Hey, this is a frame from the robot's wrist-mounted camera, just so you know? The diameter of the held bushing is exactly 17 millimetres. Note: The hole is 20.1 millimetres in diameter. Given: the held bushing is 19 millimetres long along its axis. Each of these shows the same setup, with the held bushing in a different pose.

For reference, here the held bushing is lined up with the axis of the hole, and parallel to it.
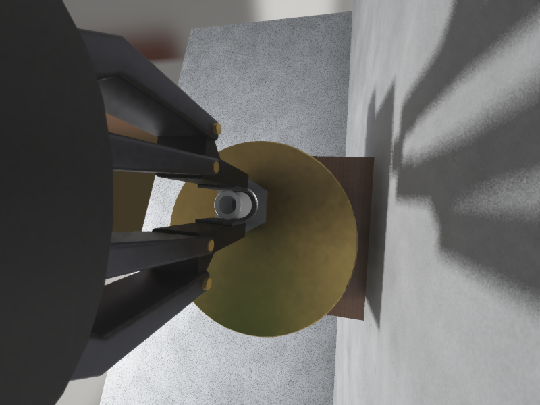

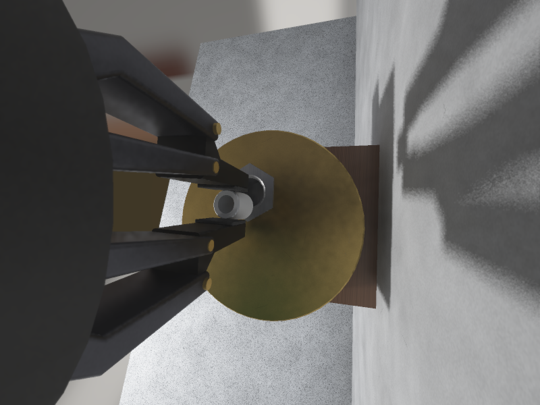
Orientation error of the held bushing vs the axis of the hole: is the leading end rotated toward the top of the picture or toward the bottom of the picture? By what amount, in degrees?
2° down
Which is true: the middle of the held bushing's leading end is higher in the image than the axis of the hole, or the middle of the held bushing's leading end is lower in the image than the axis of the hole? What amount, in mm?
10 mm lower
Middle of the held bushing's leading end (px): [241, 206]
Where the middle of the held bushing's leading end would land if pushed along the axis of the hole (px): [246, 206]
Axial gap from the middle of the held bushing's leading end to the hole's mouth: 9 mm

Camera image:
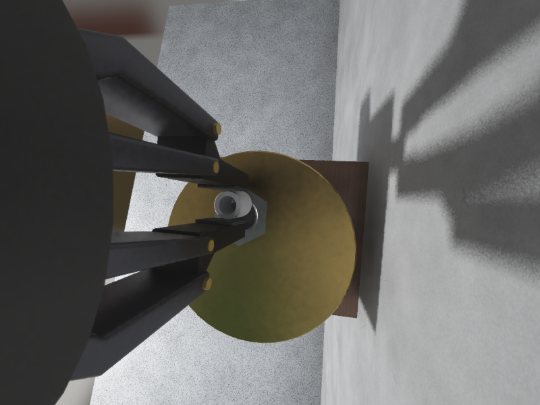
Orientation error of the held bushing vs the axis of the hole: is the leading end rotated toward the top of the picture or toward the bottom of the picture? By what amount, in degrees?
1° down
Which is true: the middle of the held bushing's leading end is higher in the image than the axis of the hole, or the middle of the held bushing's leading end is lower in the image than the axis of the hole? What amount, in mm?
8 mm higher
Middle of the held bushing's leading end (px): [239, 203]
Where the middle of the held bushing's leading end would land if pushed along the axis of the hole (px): [239, 203]
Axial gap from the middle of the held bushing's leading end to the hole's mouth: 1 mm

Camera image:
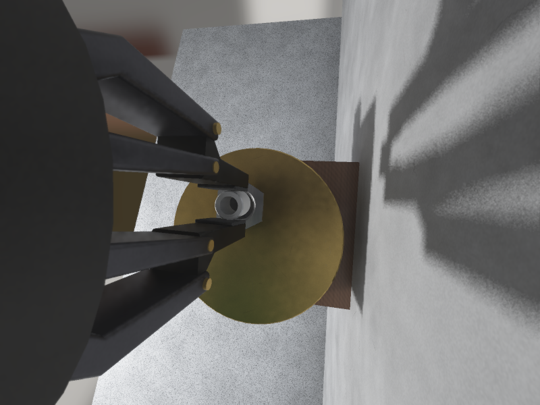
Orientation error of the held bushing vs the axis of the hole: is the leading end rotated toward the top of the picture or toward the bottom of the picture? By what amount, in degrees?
5° up
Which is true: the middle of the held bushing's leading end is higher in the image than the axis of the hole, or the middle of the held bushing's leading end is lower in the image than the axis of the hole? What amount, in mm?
2 mm higher
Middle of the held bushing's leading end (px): [237, 203]
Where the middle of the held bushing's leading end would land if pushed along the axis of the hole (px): [245, 203]
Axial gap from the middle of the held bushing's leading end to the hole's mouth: 19 mm

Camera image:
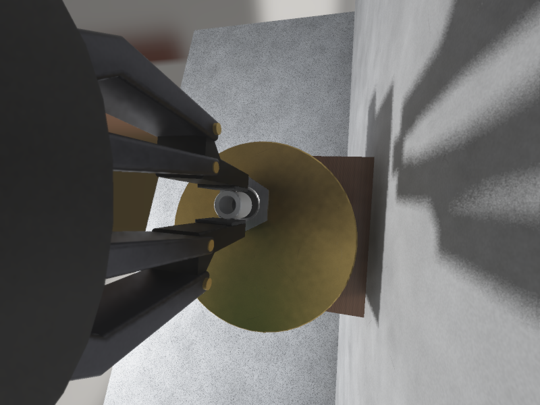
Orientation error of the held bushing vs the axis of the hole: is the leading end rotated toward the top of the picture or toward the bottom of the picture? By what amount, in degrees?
0°
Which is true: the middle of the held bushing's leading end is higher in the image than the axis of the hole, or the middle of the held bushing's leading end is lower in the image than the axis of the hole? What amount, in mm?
1 mm lower
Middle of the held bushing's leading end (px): [239, 205]
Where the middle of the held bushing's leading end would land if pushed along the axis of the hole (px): [243, 205]
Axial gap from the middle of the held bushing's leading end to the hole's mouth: 7 mm

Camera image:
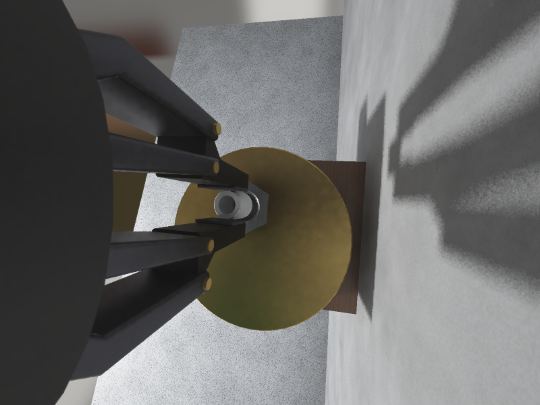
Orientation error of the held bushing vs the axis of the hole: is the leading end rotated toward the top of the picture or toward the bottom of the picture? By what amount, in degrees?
1° down
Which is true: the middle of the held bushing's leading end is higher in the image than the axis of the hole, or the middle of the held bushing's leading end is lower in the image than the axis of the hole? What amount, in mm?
1 mm higher
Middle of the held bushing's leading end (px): [239, 205]
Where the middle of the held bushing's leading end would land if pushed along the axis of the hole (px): [245, 205]
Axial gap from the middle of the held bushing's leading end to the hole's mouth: 12 mm

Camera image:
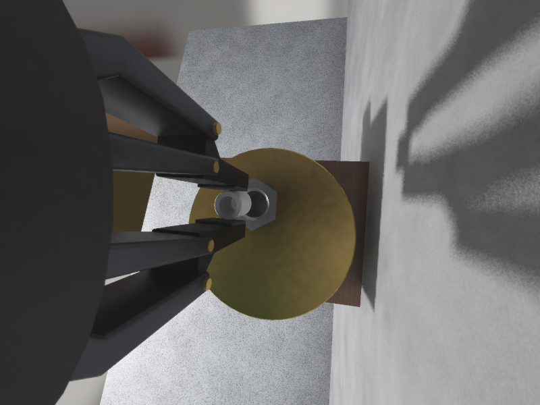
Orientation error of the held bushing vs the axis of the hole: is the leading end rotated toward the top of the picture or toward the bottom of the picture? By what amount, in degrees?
5° up
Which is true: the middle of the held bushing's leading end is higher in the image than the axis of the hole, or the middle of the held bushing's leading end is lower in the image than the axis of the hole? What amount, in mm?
1 mm higher
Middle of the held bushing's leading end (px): [238, 202]
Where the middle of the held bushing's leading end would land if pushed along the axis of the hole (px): [249, 203]
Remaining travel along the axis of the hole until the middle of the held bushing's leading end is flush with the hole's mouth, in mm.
Can't tell exactly from this far: roughly 10 to 29 mm. A closer look would settle it.

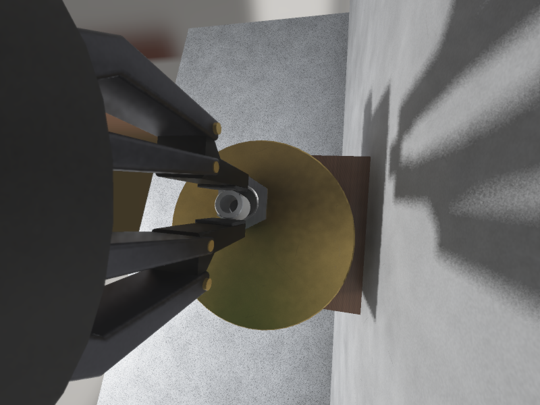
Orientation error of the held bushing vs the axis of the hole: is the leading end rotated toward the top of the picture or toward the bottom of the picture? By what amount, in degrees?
7° down
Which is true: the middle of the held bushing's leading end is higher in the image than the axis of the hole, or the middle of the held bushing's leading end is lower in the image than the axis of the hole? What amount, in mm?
4 mm lower
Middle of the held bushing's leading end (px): [237, 207]
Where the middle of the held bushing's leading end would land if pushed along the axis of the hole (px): [241, 207]
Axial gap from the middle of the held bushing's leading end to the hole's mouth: 7 mm
